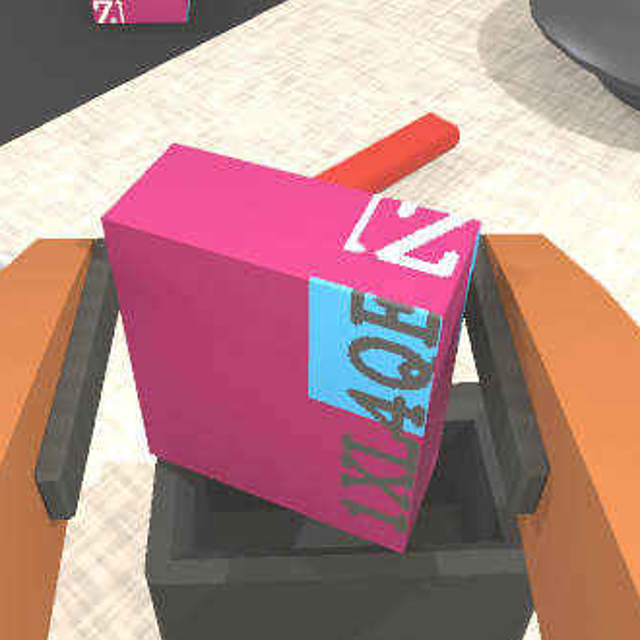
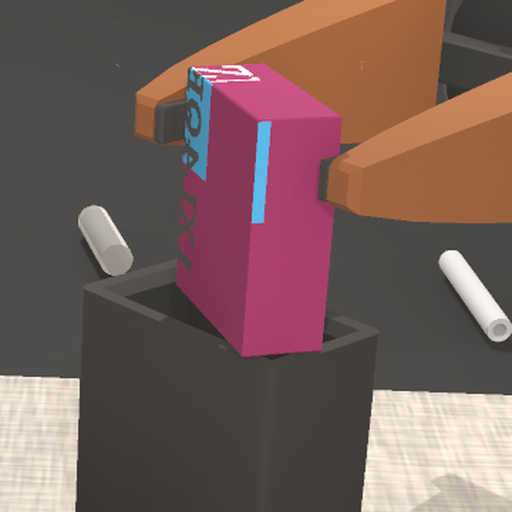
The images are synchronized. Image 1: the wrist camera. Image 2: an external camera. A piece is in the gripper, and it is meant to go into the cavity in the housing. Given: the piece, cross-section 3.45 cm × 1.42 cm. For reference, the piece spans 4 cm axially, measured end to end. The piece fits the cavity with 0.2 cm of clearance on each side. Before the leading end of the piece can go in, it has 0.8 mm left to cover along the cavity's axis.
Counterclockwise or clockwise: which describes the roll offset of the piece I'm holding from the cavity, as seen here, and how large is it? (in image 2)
Clockwise, 26°.
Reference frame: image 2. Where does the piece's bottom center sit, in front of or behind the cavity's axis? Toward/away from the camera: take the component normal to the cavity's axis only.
in front
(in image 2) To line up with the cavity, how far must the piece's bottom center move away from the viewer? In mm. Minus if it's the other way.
5.8
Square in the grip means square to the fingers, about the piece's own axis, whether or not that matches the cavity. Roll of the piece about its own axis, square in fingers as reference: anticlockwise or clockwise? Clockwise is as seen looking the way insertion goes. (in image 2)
clockwise
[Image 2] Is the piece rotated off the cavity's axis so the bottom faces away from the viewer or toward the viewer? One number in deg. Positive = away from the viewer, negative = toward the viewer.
0
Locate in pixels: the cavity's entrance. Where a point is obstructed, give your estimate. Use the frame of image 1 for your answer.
[342, 472]
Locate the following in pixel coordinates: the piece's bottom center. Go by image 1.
[292, 457]
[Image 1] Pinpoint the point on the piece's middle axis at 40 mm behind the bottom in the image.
[290, 220]
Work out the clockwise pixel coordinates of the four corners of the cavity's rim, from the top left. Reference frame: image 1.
[196, 419], [476, 410], [506, 533], [188, 543]
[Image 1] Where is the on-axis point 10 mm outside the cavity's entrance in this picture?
[345, 425]
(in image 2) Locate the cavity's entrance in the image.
[227, 308]
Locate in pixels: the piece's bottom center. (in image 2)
[245, 317]
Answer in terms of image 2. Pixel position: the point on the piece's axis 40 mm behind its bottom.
[261, 92]
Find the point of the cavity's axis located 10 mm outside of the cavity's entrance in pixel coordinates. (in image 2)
[231, 255]
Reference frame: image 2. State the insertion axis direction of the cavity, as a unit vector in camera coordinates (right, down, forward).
[-0.03, 0.91, 0.41]
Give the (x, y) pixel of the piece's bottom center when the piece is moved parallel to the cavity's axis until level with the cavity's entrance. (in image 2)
[245, 321]
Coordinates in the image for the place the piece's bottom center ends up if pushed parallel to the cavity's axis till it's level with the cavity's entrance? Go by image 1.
[292, 460]
